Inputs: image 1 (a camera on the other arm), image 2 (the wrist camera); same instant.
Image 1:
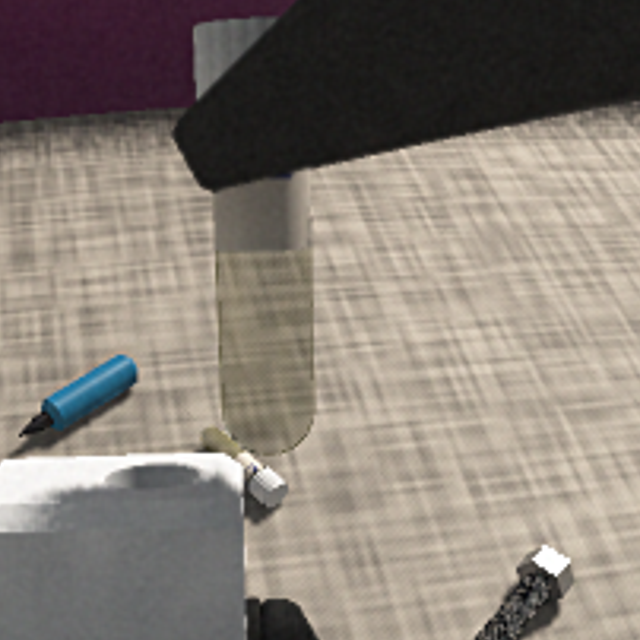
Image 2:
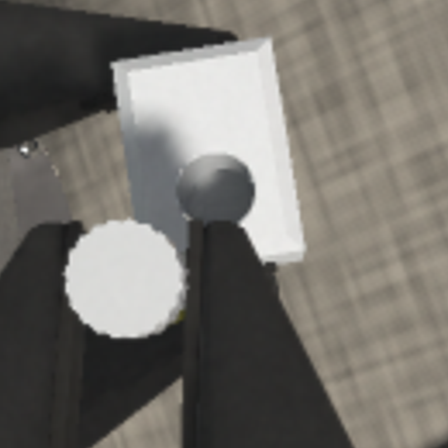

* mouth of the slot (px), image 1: (152, 474)
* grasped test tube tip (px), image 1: (269, 453)
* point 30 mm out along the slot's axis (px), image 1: (136, 158)
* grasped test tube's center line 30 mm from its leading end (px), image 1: (258, 109)
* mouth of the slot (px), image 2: (216, 190)
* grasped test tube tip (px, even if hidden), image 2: (165, 290)
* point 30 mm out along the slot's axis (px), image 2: (198, 156)
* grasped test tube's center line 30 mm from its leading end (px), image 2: (133, 281)
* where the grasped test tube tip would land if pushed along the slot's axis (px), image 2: (168, 291)
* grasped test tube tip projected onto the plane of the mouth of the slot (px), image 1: (270, 493)

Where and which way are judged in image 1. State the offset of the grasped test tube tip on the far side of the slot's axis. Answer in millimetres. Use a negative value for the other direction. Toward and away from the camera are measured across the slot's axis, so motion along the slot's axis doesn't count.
-7.9

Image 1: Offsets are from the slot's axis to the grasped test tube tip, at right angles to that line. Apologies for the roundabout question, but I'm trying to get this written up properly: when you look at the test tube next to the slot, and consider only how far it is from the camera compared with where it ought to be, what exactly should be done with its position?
Move it farther from the camera
